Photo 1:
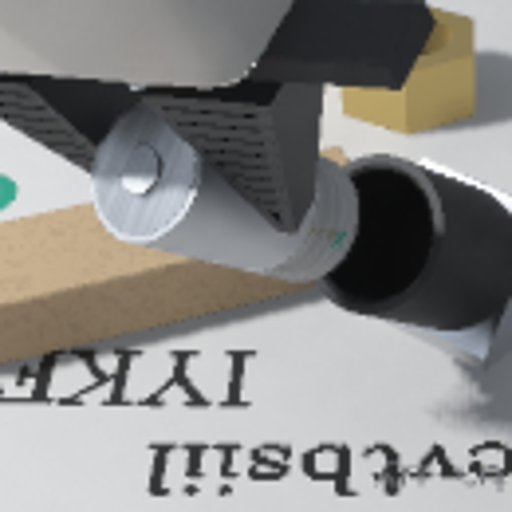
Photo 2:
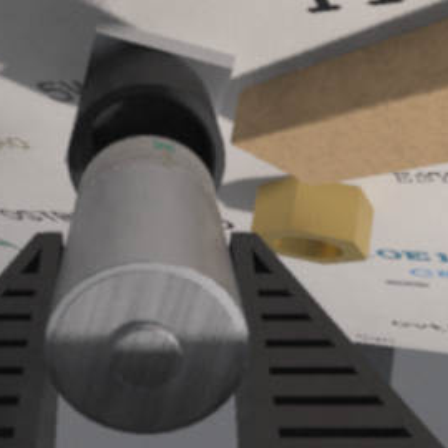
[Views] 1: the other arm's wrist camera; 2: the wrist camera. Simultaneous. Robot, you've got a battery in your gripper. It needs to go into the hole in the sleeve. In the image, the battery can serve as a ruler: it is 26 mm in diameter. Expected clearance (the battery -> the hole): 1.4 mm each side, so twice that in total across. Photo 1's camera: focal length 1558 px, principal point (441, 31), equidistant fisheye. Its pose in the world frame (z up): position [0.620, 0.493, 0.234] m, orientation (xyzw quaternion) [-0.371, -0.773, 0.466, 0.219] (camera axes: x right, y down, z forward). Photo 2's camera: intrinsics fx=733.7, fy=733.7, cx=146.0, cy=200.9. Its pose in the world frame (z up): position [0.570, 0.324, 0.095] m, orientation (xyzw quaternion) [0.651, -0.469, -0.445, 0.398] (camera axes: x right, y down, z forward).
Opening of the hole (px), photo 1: (372, 233)
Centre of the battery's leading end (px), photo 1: (305, 218)
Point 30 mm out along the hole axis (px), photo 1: (291, 210)
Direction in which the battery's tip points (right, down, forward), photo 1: [0.50, 0.26, 0.83]
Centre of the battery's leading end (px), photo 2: (146, 201)
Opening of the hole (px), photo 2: (146, 161)
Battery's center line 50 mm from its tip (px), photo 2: (146, 354)
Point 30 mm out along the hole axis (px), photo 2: (146, 216)
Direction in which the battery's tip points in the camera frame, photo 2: [0.00, -0.38, 0.92]
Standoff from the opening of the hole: 24.8 mm
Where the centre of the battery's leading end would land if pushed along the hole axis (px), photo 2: (146, 158)
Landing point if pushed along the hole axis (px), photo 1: (371, 237)
